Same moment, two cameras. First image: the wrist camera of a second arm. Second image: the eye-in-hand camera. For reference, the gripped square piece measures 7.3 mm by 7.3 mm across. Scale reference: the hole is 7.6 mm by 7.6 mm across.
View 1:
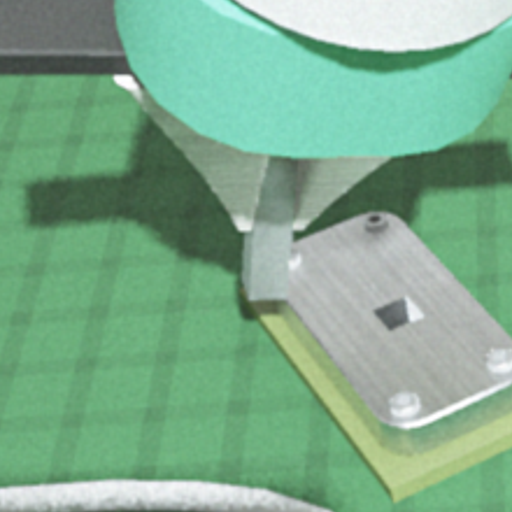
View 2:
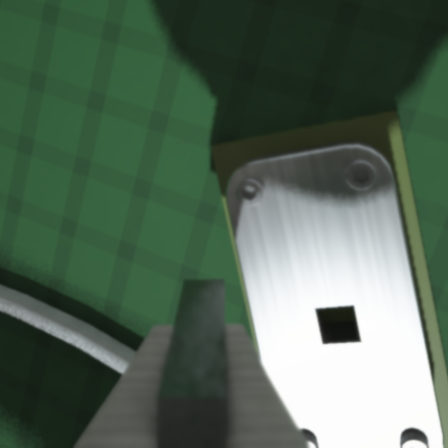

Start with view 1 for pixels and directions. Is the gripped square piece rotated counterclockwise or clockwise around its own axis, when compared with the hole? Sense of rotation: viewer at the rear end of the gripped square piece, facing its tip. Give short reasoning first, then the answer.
Across its tip, its midline runs from x=245, y=289 to x=283, y=288
Matched to the hole, that would run from x=246, y=291 to x=282, y=285
So it's rolled about 12° clockwise
Answer: clockwise
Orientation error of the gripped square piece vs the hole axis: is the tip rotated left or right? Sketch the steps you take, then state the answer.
Tip at x=264, y=288
20 mm back along its center line: x=270, y=196
If it were straight, that would be at x=243, y=204
The difference has a component of 28.3 px right
At about 5.49 px/mm, that's 28.3 / 5.49 = 5.2 mm
Its rear end leans asin(5.2 / 20) = 15° that way, so its tip points left
Answer: left
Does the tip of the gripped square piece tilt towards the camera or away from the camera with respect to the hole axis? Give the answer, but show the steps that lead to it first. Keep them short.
If it were straight, the gripped square piece would be seen about 52° from end-on
It's seen about 58° from end-on
Its rear end leans 58 - 52 = 6° away from the camera, so its tip points towards the camera
Answer: towards
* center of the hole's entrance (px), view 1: x=397, y=313
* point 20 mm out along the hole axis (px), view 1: x=383, y=231
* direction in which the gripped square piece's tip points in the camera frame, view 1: [-0.16, 0.78, 0.60]
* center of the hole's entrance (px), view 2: x=337, y=325
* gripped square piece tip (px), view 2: x=204, y=299
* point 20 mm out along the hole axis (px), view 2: x=337, y=403
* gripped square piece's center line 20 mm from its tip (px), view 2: x=197, y=367
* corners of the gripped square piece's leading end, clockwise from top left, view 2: x=184, y=279, x=224, y=279, x=224, y=318, x=184, y=318
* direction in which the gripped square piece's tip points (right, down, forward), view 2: [-0.02, -0.06, 1.00]
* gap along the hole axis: 8.8 mm
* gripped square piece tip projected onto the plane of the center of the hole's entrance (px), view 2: x=218, y=277
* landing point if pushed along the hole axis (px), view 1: x=273, y=323
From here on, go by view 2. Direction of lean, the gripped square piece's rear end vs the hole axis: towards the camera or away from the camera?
towards
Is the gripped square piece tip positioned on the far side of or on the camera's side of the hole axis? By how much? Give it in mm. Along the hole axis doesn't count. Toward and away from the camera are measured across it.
0.8 mm to the camera's side
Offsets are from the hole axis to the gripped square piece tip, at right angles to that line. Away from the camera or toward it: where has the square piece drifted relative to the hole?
Toward it
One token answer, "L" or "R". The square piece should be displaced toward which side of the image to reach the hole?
R
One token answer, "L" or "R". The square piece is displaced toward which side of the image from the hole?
L
